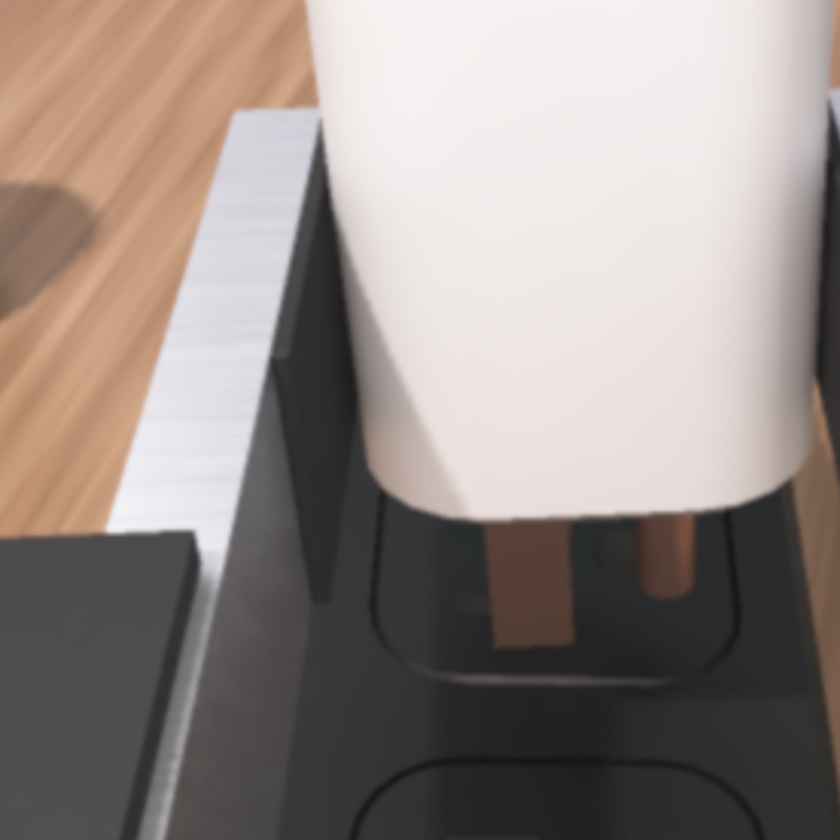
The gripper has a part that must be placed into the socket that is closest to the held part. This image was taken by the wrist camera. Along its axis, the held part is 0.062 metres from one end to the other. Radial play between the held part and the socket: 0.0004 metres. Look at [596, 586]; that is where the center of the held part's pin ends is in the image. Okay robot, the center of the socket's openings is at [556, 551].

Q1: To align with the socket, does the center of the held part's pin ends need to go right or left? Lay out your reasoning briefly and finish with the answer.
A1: Leading end at [596, 586], socket at [556, 551]
Gap along the axis ≈ 5.2 mm
Pushed straight in, it lands at [592, 627]
Its miss has a component of 42.0 px right
Scale that way ≈ 11.45 px/mm
Offset = 42.0 / 11.45 = 3.7 mm
Final answer: Left

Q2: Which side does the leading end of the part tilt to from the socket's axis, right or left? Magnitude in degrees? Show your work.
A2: Leading end at [596, 586]
50 mm back along its center line: [573, 32]
If it were straight, that would be at [647, 73]
The difference has a component of 78.4 px left
At about 15.12 px/mm, that's 78.4 / 15.12 = 5.2 mm
Its top leans asin(5.2 / 50) = 6° that way, so its leading end points right
Final answer: Right, 6°

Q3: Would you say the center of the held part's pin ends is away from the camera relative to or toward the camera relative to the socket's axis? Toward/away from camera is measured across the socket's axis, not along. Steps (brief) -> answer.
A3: Leading end at [596, 586], socket at [556, 551]
Gap along the axis ≈ 5.2 mm
Pushed straight in, it lands at [592, 627]
Its miss has a component of 72.4 px toward the camera
Scale that way ≈ 8.62 px/mm
Offset = 72.4 / 8.62 = 8.4 mm
Final answer: Toward

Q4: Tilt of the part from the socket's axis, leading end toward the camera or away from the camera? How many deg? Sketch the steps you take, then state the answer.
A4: Leading end at [596, 586]
50 mm back along its center line: [573, 32]
If it were straight, that would be at [647, 73]
The difference has a component of 40.2 px away from the camera
At about 7.91 px/mm, that's 40.2 / 7.91 = 5.1 mm
Its top leans asin(5.1 / 50) = 6° that way, so its leading end points toward the camera
Final answer: Toward, 6°
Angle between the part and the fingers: 90°
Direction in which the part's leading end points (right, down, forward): [0.02, 0.82, 0.58]
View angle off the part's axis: 48°
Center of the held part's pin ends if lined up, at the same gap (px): [559, 510]
